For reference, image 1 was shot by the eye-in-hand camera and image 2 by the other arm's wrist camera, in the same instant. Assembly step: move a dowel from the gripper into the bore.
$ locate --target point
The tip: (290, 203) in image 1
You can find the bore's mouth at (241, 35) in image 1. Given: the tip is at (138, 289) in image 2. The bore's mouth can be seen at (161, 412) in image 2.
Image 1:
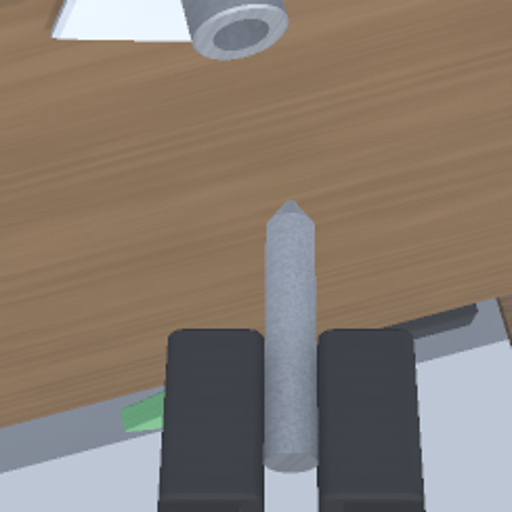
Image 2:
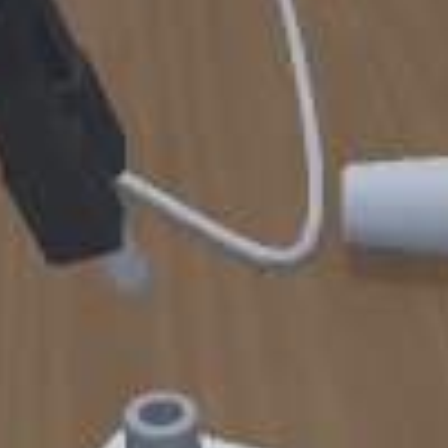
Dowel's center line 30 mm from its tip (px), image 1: (290, 413)
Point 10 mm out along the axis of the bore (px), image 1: (258, 100)
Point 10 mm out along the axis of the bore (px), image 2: (158, 367)
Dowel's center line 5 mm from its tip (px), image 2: (128, 270)
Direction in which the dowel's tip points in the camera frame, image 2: [0.30, 0.71, 0.64]
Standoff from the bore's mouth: 26.2 mm
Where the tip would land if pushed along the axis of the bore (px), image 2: (146, 412)
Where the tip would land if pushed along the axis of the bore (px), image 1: (242, 24)

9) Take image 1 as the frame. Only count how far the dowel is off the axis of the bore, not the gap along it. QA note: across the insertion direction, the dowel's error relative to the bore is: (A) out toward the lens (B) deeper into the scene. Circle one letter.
A

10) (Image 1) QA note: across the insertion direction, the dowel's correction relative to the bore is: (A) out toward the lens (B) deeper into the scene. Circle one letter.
B

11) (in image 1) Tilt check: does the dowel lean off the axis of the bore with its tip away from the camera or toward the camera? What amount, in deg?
Away, 18°

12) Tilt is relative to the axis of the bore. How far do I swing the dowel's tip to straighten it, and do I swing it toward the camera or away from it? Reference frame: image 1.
18°, toward the camera

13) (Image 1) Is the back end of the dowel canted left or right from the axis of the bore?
Left

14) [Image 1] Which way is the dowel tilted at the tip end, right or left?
Right
